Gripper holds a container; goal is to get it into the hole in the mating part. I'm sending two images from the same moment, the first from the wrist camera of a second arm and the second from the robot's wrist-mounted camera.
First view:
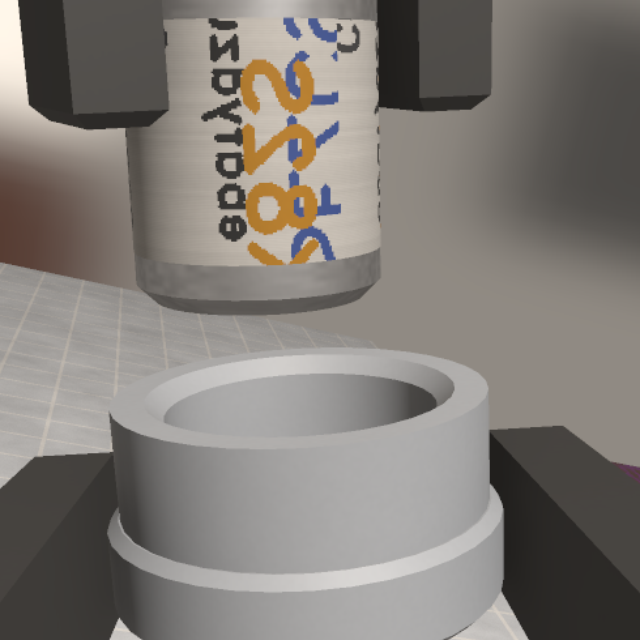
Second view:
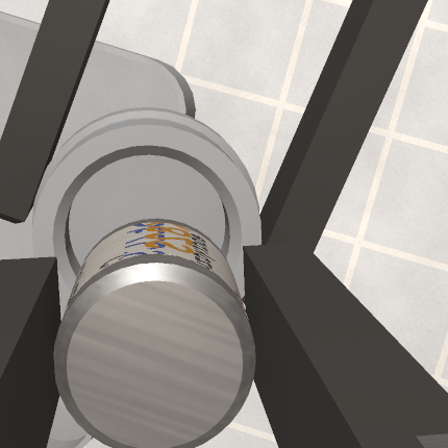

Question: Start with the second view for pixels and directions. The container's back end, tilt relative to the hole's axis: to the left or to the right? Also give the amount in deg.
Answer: left, 1°
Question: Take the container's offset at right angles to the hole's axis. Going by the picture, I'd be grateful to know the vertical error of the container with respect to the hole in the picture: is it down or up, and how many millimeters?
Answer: Down, 8 mm
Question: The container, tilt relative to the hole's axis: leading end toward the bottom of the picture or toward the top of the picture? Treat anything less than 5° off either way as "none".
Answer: none
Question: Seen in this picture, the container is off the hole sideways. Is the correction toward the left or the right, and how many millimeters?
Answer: Toward the left, 1 mm
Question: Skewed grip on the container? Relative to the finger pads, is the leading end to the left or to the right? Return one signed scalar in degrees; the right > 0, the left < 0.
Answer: 1
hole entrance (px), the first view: [300, 390]
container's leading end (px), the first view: [260, 294]
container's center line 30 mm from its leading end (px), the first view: [249, 24]
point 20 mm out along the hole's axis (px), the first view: [290, 212]
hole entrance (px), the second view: [148, 239]
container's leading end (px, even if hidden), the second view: [155, 294]
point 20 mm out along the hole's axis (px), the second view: [149, 264]
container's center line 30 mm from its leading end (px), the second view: [155, 348]
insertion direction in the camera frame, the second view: [-0.09, -0.18, 0.98]
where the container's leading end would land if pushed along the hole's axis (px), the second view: [155, 280]
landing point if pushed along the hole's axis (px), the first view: [265, 377]
